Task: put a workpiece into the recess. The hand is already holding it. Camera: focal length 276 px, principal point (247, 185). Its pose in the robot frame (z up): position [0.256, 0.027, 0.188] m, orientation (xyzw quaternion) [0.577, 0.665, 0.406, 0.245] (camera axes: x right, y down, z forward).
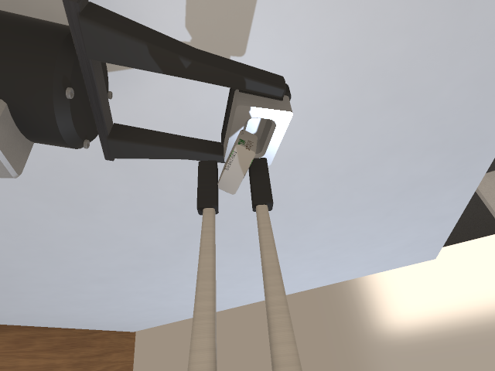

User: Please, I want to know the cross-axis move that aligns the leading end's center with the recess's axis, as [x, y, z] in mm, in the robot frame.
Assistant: [0.0, 9.8, 0.7]

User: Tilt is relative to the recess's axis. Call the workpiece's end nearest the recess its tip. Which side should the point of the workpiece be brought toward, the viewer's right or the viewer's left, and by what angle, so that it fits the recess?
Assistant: The viewer's left, 6°

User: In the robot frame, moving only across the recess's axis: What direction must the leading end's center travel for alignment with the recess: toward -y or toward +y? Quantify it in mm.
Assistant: +y, 10 mm

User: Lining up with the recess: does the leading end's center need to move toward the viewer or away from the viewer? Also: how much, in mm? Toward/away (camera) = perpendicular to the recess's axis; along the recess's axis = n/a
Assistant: Away, 3 mm

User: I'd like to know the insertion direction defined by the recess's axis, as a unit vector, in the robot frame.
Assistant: [0.00, 0.07, -1.00]

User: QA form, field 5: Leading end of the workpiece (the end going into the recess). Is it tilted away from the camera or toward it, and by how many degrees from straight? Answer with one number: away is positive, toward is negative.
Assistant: 29°

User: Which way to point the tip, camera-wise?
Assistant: Toward the camera.

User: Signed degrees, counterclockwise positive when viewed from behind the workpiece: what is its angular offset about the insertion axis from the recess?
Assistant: -13

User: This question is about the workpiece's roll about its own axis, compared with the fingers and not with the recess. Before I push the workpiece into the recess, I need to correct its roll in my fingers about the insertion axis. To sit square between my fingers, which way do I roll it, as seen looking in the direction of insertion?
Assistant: Counterclockwise

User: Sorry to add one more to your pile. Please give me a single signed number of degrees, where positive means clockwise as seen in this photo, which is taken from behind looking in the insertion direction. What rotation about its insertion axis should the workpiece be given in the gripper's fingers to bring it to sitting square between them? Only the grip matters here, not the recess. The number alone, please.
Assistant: -27
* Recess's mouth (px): (255, 139)
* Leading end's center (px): (240, 152)
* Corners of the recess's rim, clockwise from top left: (249, 119), (274, 122), (260, 156), (239, 154)
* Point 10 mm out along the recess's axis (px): (257, 152)
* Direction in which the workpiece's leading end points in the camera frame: [0.07, -0.45, 0.89]
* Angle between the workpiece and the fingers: 30 degrees
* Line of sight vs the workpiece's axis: 20 degrees
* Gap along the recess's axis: 11 mm
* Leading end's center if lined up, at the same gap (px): (257, 153)
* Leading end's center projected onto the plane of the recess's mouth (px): (239, 137)
